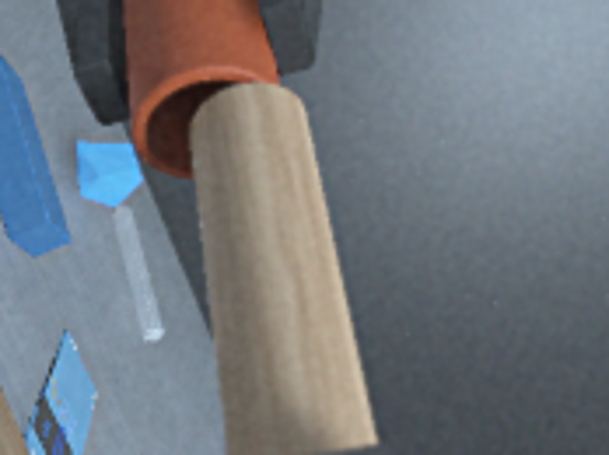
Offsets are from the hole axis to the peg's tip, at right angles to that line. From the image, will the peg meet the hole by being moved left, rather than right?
Yes
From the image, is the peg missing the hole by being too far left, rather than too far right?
No
